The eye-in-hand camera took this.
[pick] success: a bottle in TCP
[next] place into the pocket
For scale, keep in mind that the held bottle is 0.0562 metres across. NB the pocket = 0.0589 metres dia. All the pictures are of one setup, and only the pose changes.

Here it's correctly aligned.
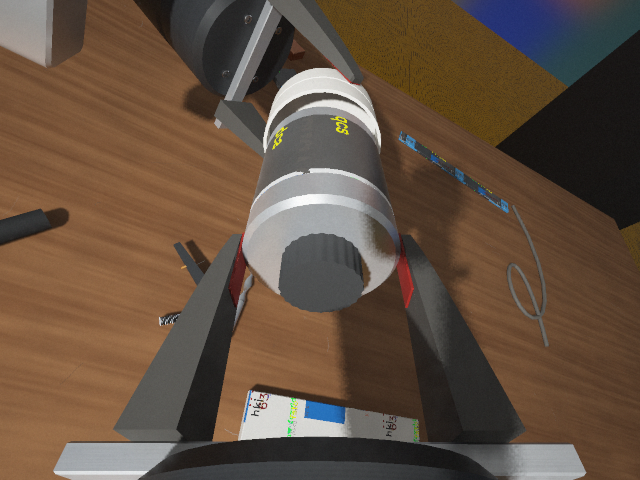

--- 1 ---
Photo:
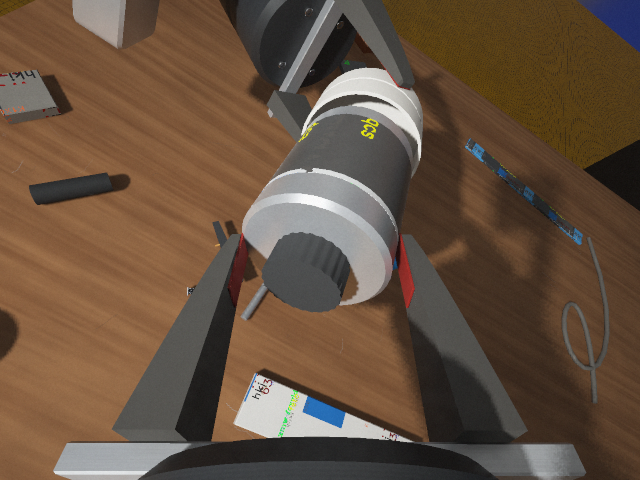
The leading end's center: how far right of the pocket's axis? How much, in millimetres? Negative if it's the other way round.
0

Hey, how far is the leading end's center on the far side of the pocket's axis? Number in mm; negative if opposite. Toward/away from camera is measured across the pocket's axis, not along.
0

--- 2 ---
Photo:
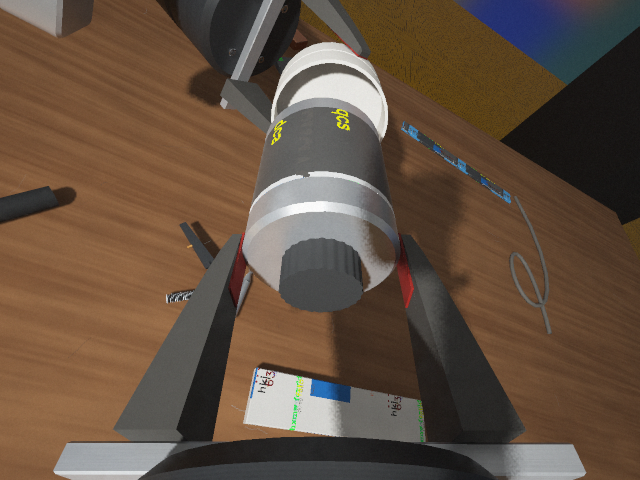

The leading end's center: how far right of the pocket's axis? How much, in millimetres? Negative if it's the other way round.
-4

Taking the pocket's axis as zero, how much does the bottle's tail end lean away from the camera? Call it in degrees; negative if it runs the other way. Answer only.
5

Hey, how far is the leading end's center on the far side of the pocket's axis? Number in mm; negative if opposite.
4

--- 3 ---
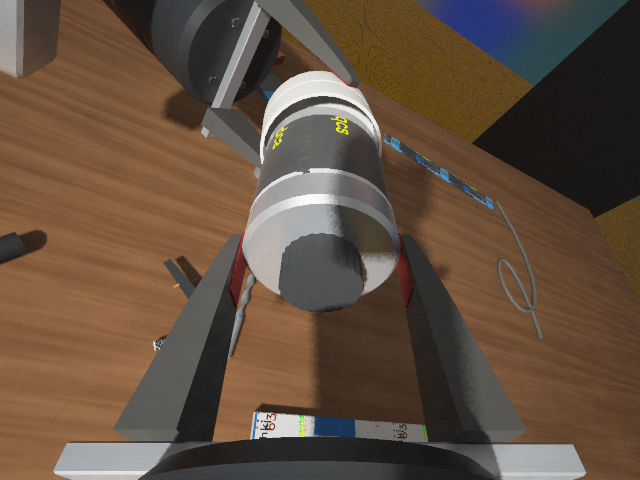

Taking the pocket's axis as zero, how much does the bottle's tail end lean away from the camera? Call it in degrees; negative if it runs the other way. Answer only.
0

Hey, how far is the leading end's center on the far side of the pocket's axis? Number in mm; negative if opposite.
1

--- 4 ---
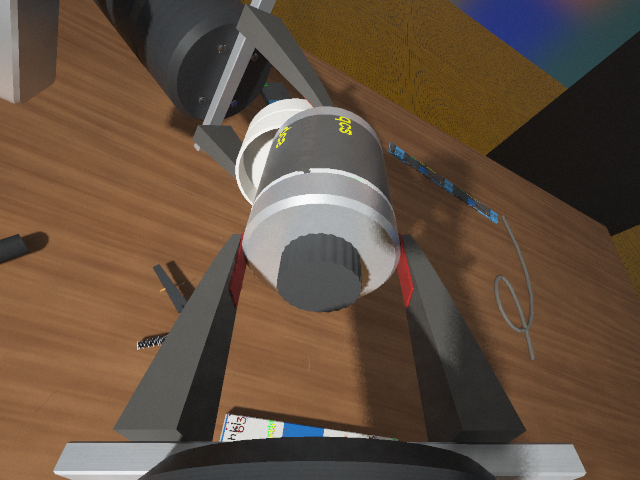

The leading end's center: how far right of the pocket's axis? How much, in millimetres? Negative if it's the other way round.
16

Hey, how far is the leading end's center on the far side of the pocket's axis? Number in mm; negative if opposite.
-13
